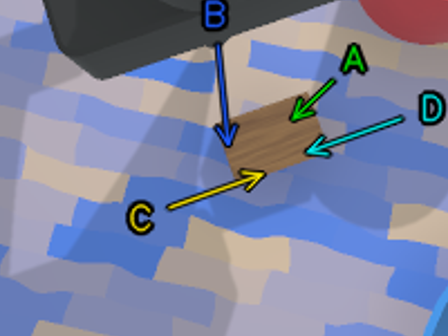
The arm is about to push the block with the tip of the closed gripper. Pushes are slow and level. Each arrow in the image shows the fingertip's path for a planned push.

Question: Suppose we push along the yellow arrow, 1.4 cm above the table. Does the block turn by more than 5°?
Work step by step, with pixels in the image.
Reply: The push goes from [169, 207] to [261, 174].
In the image, it goes mostly right.
The center of mass is at [271, 139].
The push's line passes below the center of mass.
Pushing right, below the center of mass, turns it counterclockwise.
Answer: Yes.
